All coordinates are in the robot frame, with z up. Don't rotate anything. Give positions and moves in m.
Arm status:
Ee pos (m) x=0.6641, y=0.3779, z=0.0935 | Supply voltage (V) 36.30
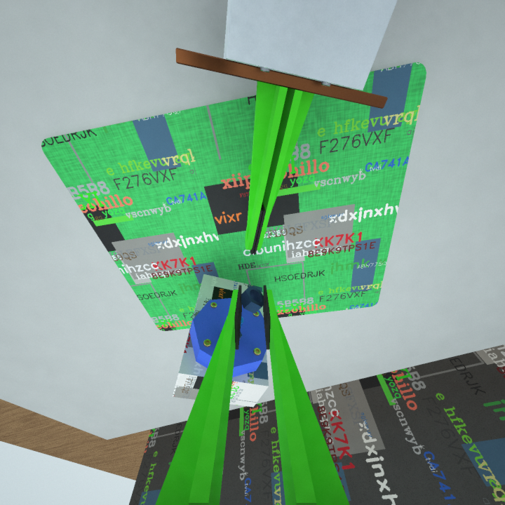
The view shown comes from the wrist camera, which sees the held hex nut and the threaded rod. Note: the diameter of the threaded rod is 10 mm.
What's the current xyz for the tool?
x=0.6641, y=0.3779, z=0.0935
